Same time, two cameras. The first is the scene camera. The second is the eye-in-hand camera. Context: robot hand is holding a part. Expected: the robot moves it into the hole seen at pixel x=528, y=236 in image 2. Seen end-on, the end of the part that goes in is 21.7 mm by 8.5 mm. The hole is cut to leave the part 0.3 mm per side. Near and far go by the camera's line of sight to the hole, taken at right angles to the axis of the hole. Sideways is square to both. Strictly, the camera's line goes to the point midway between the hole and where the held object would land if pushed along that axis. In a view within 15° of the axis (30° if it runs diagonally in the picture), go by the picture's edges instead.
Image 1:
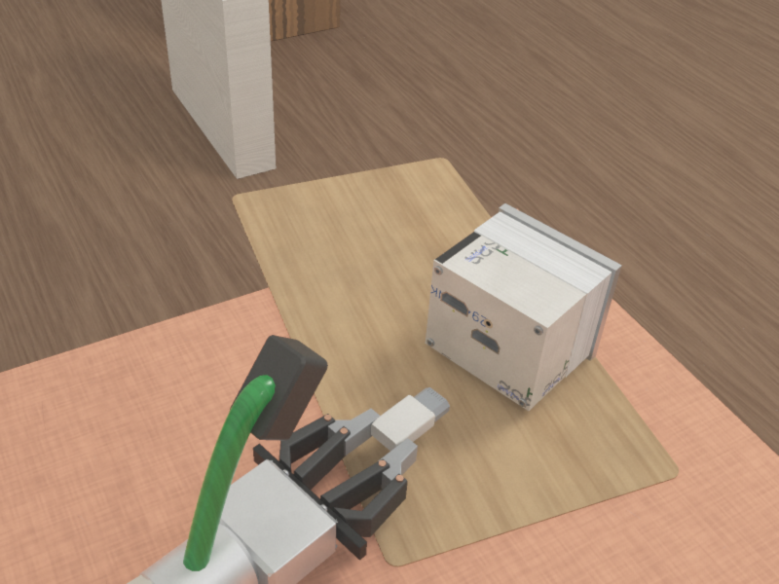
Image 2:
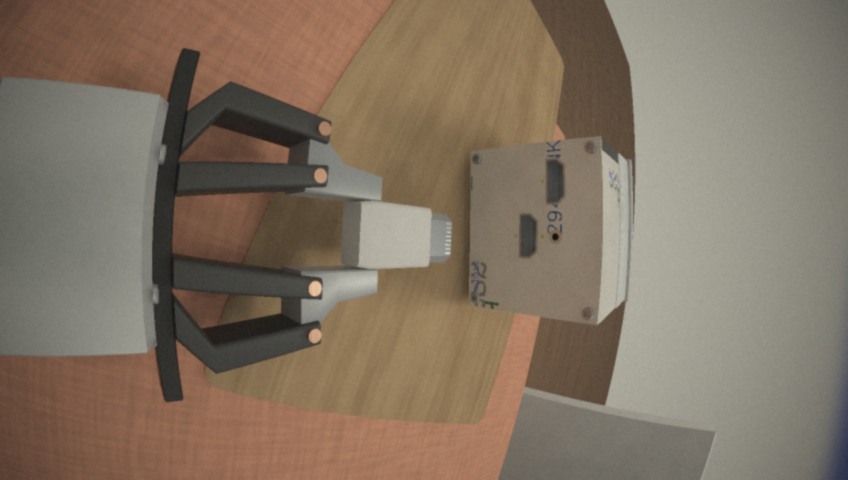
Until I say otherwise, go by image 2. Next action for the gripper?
Tilt the part's rear end 3 deg toward the bottom of the picture, pivoting on its tip. Move the part 18.1 mm to the near side. Then slide it straight in.
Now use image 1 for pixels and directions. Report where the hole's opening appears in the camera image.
(485, 340)
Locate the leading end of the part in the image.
(437, 397)
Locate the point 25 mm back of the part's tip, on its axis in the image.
(412, 417)
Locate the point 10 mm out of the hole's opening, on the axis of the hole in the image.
(476, 347)
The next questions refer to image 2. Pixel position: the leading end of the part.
(444, 238)
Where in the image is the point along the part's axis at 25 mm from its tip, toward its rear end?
(404, 236)
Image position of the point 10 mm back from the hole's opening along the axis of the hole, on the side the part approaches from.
(520, 236)
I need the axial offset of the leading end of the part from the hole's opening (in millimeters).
49.9
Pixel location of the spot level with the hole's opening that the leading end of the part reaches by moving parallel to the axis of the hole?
(499, 236)
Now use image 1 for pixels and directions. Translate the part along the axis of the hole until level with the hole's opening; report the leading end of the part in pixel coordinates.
(483, 358)
